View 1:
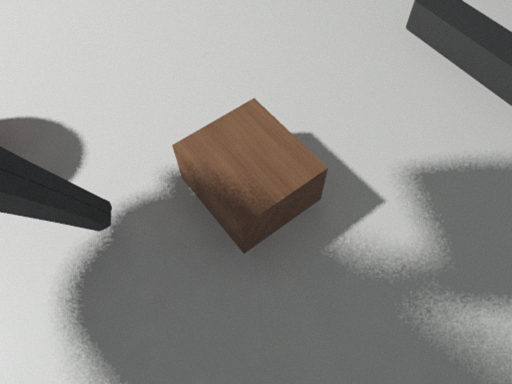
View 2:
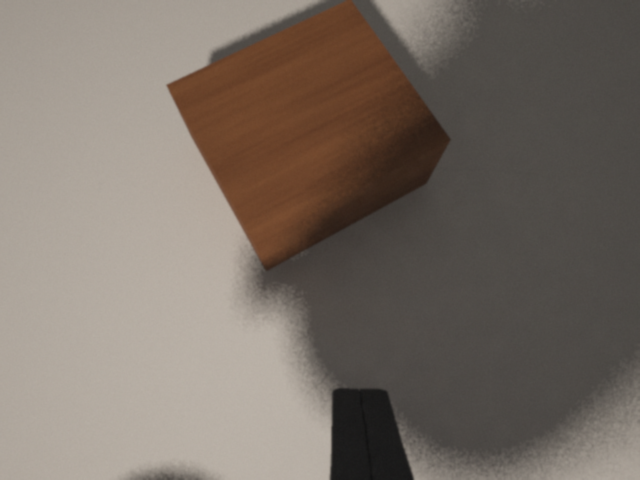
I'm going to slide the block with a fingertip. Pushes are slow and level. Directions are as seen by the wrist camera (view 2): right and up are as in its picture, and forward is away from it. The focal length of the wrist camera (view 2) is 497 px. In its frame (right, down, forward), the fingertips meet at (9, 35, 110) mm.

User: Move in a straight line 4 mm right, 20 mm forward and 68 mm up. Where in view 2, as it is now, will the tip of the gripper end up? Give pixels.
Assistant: (367, 111)

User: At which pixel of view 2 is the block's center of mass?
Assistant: (307, 138)

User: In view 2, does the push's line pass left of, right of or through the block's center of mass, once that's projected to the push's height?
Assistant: Right of it

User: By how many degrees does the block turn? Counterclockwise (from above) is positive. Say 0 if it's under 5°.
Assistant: 36
